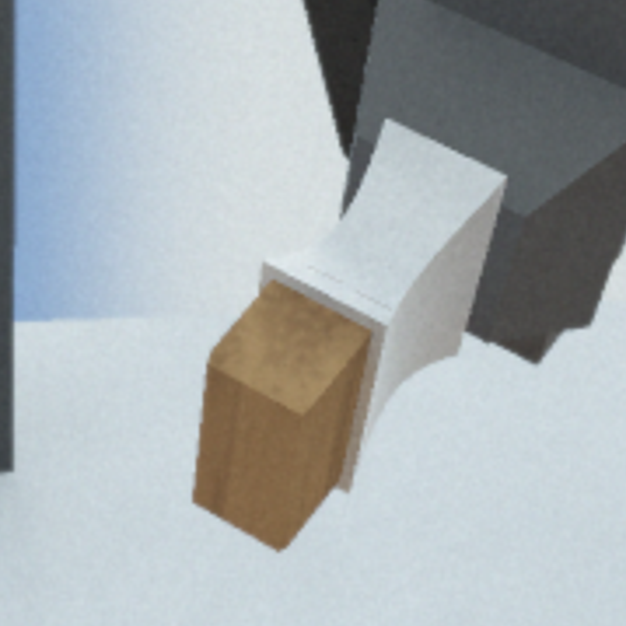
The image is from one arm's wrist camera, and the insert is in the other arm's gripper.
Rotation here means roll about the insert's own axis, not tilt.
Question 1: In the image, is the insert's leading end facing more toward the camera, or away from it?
toward
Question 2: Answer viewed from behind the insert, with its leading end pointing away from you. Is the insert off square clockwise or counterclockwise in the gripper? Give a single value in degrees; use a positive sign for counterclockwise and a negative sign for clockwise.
21.5
